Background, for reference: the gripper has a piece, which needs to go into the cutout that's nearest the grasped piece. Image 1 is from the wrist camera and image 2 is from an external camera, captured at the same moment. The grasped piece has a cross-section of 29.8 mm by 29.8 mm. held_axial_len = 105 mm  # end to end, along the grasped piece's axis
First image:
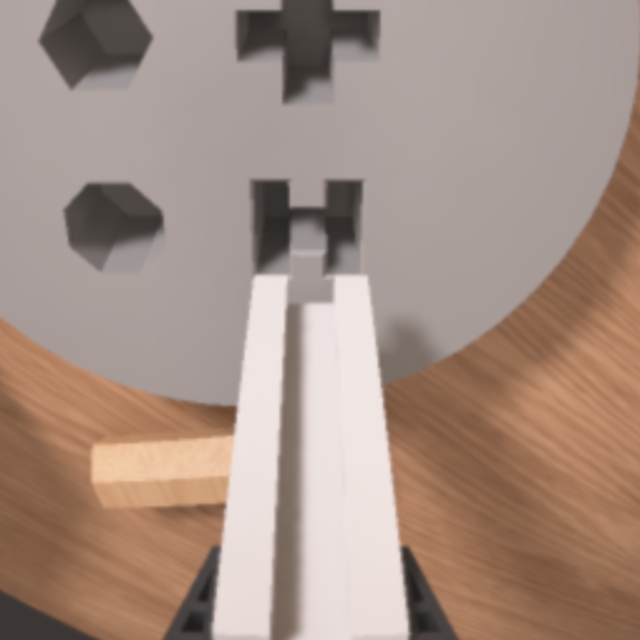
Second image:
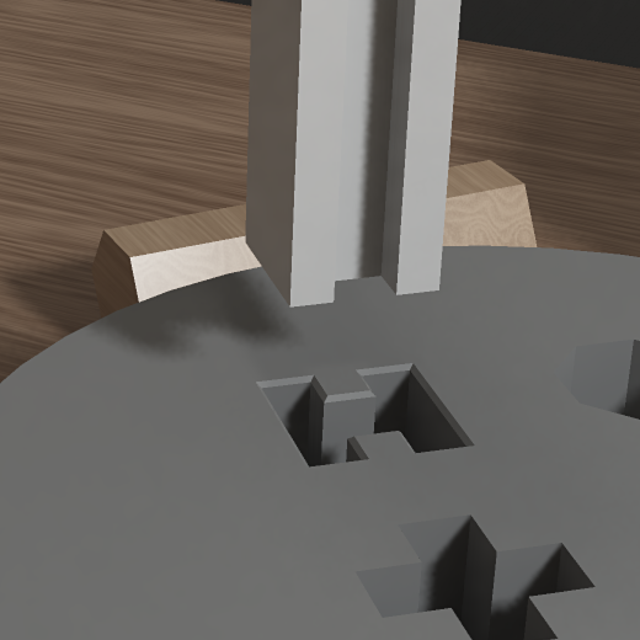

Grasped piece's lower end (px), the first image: (310, 322)
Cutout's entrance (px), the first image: (308, 231)
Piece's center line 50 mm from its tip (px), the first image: (310, 452)
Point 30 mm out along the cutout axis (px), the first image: (307, 285)
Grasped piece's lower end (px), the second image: (339, 265)
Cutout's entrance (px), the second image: (362, 412)
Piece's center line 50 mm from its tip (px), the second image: (352, 21)
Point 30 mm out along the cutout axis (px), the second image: (370, 275)
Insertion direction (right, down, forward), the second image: [0.01, 0.88, 0.48]
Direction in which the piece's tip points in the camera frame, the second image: [0.01, 0.88, 0.47]
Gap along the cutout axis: 25 mm
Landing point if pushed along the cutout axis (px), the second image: (333, 377)
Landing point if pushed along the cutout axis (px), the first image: (310, 274)
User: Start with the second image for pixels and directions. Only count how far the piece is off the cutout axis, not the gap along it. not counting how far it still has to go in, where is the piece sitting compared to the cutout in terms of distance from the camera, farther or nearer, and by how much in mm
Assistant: farther, 14 mm
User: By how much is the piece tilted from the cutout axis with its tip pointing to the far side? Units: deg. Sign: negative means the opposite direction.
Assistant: -0.6
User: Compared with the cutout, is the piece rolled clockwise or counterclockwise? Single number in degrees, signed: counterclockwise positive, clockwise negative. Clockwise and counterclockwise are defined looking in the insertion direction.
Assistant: 0.0
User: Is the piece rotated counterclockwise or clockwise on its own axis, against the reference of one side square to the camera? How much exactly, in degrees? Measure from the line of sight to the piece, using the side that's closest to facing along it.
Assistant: Counterclockwise, 19.9°
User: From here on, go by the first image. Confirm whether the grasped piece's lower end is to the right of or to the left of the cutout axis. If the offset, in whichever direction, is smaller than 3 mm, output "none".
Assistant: none
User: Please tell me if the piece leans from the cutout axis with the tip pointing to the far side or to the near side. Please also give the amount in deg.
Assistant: Near side, 0.6°
